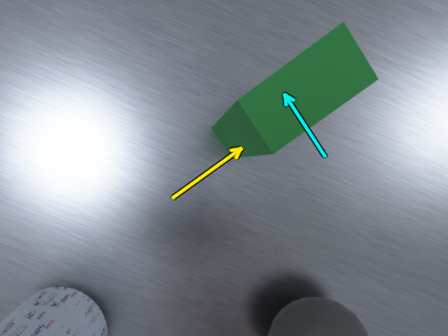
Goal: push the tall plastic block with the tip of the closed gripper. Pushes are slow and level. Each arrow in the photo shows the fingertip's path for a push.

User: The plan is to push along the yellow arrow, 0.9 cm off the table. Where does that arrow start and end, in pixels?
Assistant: From (173, 197) to (240, 148)

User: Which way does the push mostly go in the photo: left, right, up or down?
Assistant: right

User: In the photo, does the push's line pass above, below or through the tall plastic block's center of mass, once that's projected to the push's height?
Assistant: Below it

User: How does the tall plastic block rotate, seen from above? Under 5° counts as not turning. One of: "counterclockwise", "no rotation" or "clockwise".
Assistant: counterclockwise
